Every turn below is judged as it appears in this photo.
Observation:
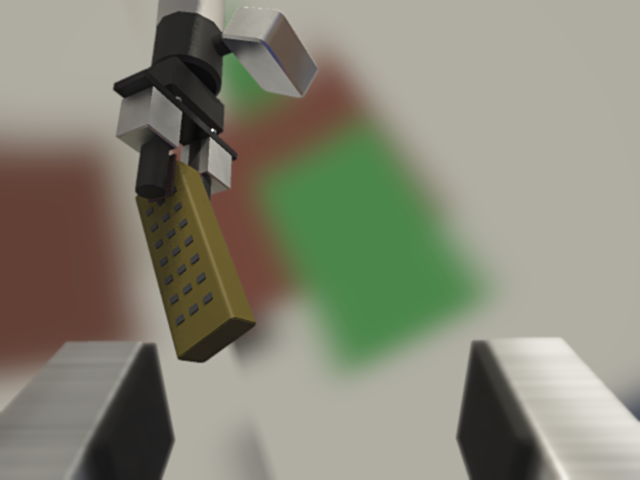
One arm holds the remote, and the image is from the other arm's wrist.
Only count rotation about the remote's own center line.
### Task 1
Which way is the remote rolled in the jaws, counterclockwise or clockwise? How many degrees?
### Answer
counterclockwise, 5.7 deg
